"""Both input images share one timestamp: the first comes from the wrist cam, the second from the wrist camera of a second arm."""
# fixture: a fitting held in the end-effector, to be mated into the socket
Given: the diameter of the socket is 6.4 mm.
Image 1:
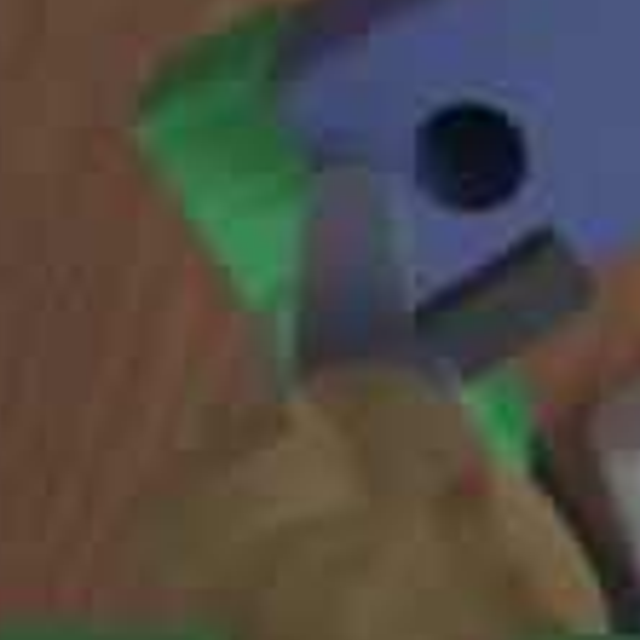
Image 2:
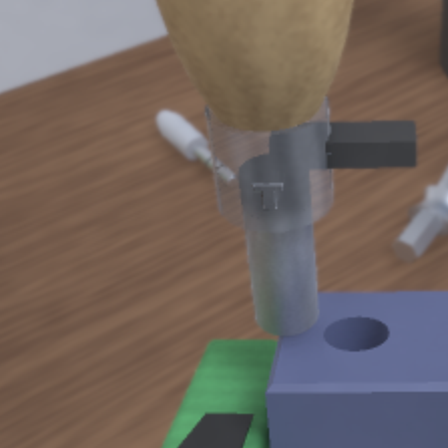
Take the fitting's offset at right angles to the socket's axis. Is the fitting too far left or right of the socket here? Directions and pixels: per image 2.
left
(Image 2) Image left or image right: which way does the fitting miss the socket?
Image left
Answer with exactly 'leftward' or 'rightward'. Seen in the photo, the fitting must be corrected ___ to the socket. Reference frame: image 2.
rightward
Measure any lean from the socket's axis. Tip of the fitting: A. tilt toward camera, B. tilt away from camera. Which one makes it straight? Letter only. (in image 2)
A
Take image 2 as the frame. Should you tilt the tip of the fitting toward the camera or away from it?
toward
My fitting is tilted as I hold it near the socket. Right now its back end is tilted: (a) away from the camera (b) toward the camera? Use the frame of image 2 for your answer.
b
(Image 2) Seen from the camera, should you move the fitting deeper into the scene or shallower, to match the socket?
Shallower
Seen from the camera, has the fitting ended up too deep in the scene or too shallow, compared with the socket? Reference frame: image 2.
Too deep
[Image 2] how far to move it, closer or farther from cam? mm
closer, 1.9 mm
